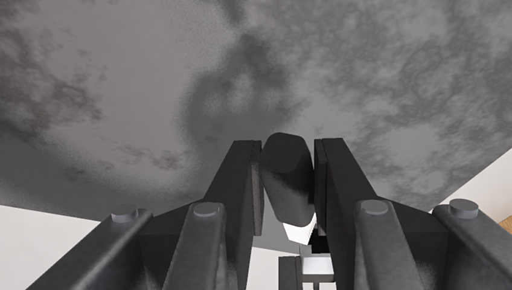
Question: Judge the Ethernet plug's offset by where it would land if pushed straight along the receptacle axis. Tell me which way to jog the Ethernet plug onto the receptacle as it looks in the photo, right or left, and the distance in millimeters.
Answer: Right, 6 millimeters
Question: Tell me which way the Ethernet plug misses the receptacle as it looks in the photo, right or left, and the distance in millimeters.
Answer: Left, 6 millimeters
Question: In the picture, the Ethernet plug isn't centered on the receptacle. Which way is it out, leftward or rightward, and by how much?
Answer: Leftward, 6 mm
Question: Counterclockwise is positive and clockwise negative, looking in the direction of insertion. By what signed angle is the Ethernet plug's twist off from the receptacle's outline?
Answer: -22.0°
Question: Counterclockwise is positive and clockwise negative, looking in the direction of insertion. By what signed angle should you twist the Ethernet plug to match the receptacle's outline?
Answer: +22.0°
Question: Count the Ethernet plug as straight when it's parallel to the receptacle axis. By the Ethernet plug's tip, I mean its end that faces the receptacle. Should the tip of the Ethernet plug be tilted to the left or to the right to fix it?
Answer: The tip should be tilted to the left.
